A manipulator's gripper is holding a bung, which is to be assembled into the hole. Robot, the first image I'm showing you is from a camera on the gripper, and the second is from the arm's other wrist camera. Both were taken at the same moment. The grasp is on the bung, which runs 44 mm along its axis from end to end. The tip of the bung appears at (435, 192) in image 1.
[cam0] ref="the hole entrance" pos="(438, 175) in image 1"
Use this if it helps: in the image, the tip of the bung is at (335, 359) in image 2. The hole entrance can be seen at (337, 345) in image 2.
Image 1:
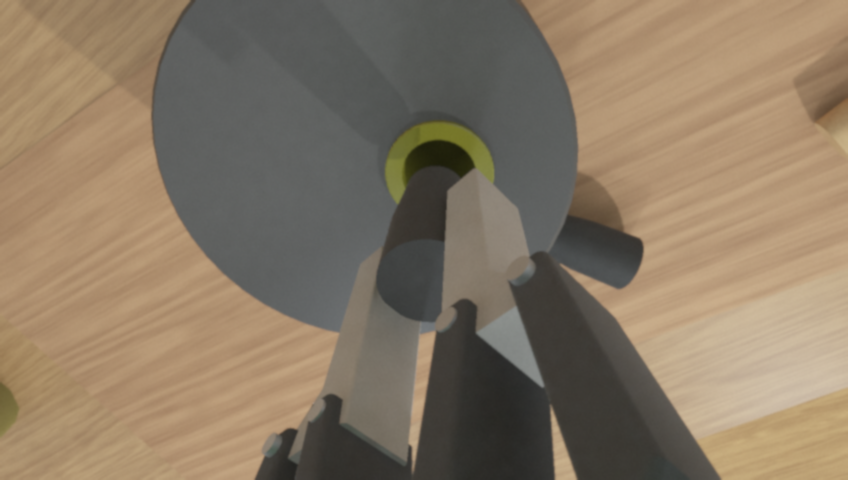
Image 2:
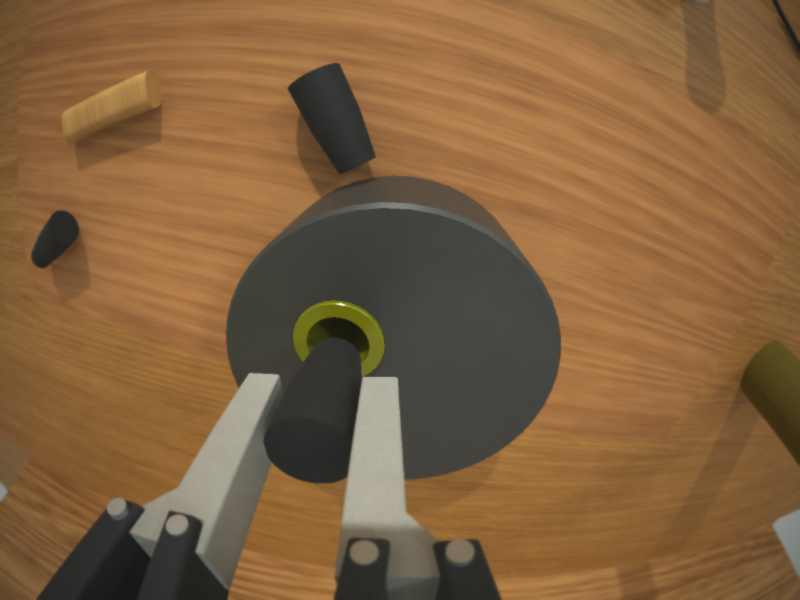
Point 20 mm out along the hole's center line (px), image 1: (434, 203)
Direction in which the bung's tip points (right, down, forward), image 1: [0.06, -0.55, 0.83]
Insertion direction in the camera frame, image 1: [0.09, -0.49, 0.87]
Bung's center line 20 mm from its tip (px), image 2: (325, 395)
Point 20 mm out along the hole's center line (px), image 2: (326, 379)
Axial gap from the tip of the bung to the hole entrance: 10.1 mm
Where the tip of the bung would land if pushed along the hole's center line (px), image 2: (340, 343)
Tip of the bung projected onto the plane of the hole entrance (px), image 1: (437, 179)

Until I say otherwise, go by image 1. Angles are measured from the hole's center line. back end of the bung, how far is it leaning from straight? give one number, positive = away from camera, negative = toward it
+4°

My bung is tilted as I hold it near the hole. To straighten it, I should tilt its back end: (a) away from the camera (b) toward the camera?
b

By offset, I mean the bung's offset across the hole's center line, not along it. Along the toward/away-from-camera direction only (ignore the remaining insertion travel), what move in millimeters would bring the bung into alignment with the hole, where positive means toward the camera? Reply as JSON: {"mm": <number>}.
{"mm": 1.4}

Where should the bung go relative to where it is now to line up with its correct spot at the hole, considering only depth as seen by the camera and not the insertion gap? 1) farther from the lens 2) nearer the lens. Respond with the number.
2

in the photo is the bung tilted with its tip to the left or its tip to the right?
left

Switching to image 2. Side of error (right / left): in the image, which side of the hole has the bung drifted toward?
Right

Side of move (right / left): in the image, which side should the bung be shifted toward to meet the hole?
Left
